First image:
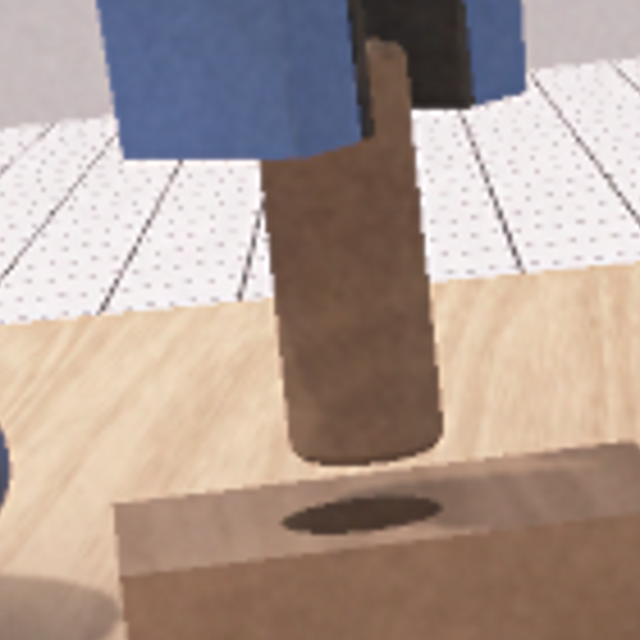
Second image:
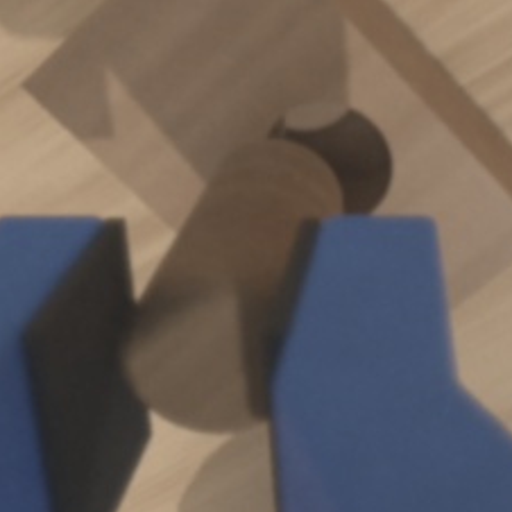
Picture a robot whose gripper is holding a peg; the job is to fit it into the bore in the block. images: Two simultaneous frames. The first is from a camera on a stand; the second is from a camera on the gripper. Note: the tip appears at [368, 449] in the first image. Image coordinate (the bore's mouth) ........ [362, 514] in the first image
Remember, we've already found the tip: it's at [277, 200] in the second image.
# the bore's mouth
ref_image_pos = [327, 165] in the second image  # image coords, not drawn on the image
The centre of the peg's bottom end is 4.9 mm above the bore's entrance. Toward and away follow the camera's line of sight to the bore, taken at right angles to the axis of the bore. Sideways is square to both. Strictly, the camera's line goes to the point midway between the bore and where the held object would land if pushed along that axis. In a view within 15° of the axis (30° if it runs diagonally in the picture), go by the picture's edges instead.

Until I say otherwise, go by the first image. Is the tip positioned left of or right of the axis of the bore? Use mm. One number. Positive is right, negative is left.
1.2

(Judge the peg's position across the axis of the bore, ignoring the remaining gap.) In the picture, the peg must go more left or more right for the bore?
More left

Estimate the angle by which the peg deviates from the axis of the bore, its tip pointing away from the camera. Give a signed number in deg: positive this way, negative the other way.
2

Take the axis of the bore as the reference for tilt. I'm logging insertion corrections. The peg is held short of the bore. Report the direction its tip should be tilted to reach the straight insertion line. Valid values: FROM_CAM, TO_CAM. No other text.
TO_CAM

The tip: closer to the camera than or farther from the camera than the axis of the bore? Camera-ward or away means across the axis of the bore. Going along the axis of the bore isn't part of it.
Farther
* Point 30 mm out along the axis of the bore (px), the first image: [325, 186]
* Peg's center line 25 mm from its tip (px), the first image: [339, 180]
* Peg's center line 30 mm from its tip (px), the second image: [224, 323]
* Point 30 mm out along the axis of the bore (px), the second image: [280, 285]
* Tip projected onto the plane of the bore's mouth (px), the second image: [284, 183]
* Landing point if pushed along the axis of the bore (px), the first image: [373, 501]
